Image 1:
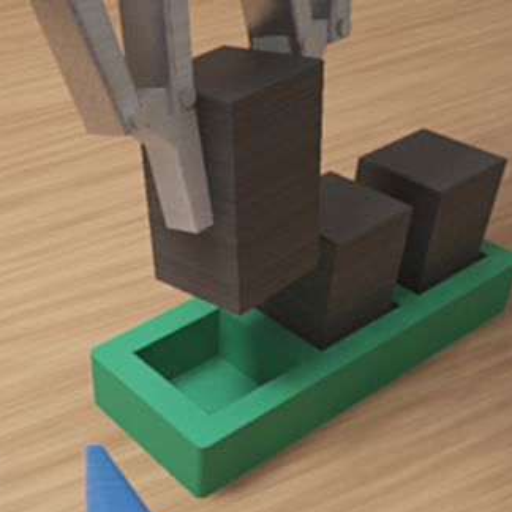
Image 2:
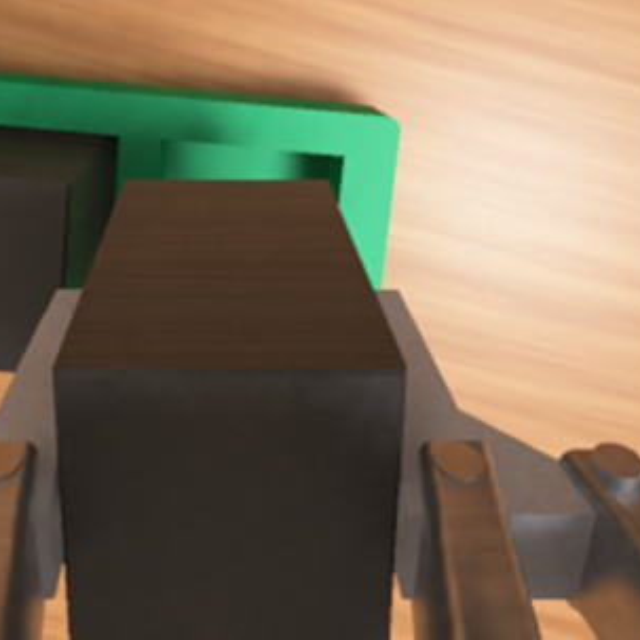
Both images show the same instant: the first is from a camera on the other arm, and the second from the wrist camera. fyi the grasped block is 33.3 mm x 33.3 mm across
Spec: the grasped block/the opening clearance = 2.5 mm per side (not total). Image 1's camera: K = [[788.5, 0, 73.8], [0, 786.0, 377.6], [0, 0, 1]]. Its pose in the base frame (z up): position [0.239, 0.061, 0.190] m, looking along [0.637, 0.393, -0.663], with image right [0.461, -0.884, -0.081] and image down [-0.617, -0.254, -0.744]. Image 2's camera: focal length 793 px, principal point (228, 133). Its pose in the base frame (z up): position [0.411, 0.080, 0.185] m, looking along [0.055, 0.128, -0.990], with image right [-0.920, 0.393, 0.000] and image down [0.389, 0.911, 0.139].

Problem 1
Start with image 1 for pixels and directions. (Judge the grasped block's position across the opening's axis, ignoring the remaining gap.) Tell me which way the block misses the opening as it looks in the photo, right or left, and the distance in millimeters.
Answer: Right, 4.5 millimeters
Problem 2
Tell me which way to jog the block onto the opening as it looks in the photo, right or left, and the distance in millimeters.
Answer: Left, 4.5 millimeters
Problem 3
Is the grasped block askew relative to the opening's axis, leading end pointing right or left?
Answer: Right
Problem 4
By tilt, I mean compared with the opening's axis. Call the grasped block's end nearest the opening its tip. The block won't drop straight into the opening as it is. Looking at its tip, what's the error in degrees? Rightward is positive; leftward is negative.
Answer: +5°
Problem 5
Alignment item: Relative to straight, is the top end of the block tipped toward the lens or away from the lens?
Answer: The top end is tipped 4° away from the lens.
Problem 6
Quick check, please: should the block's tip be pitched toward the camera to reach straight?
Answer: No
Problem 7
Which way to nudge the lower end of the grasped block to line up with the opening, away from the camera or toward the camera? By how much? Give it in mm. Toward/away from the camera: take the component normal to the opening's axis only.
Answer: 1.0 mm toward
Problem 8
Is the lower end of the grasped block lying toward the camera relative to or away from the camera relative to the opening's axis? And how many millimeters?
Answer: 1.0 mm away
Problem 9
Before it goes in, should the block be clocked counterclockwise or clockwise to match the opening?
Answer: clockwise
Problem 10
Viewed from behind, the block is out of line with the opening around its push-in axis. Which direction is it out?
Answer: Counterclockwise
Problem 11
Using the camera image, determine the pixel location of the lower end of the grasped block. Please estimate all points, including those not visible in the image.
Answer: (235, 274)
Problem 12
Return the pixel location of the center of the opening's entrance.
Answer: (215, 357)
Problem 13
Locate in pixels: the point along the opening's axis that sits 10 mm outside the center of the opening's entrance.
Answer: (216, 333)
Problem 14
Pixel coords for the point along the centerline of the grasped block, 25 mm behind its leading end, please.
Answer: (231, 196)
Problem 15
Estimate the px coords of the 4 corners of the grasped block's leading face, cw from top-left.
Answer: (158, 280), (231, 238), (314, 268), (239, 316)
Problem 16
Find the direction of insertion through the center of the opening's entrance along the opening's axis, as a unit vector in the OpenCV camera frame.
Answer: [0.08, 0.74, 0.66]
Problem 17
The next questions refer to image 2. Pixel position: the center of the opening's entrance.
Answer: (244, 236)
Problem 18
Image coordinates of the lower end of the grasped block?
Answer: (226, 271)
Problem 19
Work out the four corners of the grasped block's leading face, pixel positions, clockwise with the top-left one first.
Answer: (129, 182), (323, 181), (317, 355), (134, 356)
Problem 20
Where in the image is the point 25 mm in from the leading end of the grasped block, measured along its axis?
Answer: (227, 346)
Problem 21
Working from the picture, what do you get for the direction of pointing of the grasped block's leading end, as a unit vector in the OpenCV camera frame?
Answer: [-0.01, -0.25, 0.97]
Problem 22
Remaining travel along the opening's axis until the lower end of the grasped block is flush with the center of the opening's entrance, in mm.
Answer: 31.8 mm
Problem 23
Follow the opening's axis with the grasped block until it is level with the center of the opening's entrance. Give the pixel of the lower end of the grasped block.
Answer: (226, 224)
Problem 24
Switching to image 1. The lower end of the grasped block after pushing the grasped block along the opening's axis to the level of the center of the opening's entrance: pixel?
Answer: (229, 356)
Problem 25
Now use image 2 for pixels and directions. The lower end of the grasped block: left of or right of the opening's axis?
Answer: Left
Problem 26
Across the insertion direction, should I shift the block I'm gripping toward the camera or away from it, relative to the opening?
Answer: I should shift it away from the camera.
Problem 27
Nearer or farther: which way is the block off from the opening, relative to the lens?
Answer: Nearer
